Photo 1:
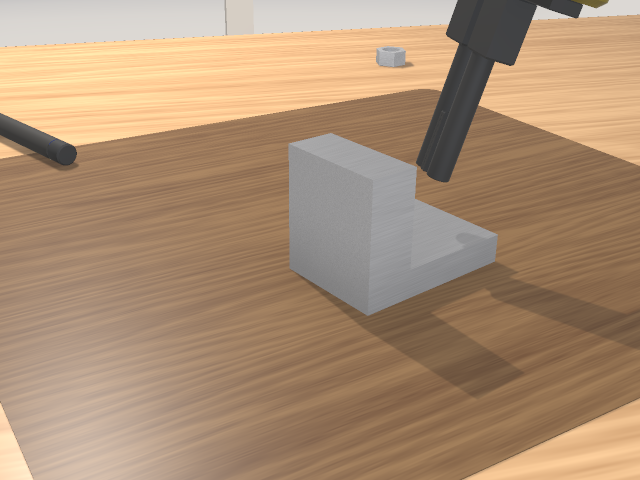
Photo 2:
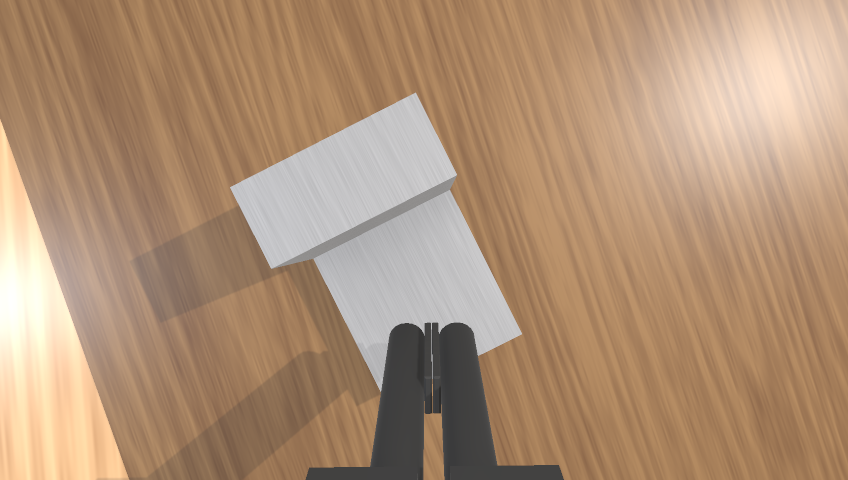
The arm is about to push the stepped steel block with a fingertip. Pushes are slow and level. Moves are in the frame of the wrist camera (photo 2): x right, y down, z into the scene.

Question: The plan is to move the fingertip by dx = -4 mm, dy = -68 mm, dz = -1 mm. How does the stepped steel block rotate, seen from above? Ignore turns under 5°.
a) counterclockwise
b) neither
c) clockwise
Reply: a

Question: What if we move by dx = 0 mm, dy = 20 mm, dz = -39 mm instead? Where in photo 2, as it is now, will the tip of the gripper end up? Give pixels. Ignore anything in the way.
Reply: (434, 448)

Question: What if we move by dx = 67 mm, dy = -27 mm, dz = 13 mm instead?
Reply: (621, 253)

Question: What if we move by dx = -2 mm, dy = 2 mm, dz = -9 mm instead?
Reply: (425, 349)
